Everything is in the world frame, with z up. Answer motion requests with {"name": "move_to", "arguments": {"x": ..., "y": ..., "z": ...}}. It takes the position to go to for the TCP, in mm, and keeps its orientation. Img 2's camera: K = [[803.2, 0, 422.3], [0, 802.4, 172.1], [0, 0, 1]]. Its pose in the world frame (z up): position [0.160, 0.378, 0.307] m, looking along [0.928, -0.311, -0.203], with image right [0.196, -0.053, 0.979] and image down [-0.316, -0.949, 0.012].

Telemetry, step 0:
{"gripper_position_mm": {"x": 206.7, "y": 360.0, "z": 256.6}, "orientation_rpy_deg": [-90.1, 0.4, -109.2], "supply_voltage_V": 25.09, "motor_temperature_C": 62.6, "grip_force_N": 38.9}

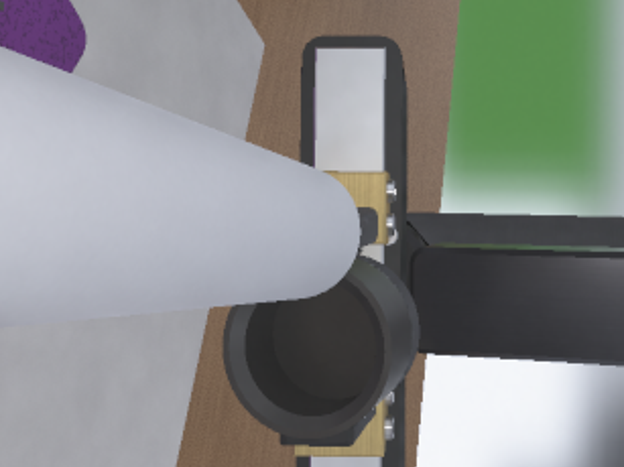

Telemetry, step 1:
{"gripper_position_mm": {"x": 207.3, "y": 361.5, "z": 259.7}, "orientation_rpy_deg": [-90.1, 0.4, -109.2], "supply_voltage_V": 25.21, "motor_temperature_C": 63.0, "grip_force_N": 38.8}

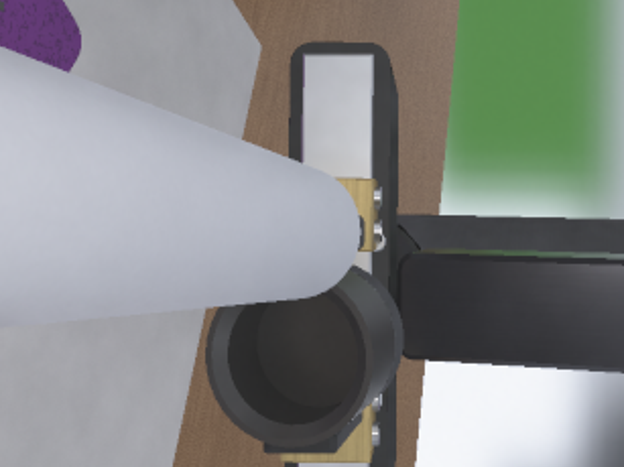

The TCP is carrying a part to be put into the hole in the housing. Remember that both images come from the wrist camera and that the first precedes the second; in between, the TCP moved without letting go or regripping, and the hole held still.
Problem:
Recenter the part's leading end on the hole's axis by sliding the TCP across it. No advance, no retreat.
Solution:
{"name": "move_to", "arguments": {"x": 199.6, "y": 341.6, "z": 258.0}}
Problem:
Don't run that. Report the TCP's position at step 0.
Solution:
{"x": 206.7, "y": 360.0, "z": 256.6}
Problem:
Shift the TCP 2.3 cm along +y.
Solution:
{"name": "move_to", "arguments": {"x": 207.3, "y": 384.5, "z": 259.7}}
